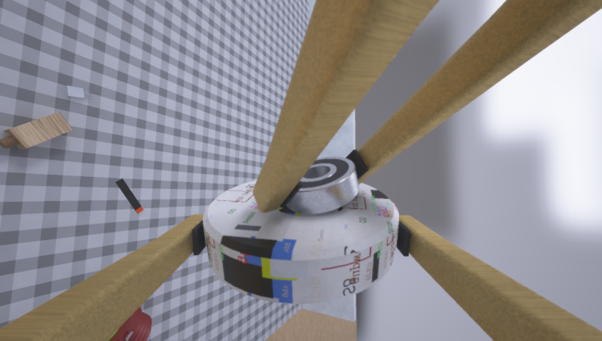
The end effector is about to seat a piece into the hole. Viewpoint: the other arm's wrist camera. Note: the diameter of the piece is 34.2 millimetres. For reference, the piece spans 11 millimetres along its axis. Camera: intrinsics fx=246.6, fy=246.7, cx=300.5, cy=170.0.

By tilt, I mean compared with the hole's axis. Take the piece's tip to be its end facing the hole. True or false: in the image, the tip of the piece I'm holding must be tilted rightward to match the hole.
False
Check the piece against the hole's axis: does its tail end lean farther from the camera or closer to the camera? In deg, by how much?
8° closer
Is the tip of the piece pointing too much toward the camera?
No
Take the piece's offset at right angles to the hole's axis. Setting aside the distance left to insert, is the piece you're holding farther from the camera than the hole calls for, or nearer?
Nearer
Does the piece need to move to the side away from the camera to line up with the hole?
Yes
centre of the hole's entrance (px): (309, 198)
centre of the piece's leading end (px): (321, 192)
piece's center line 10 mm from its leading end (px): (316, 172)
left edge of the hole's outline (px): (272, 198)
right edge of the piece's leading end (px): (358, 185)
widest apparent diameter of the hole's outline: 74 px
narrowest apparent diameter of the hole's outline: 28 px
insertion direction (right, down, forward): [0.02, 0.96, 0.27]
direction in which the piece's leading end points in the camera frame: [0.24, 0.90, 0.37]
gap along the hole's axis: 4 mm
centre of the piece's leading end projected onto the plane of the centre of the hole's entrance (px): (321, 201)
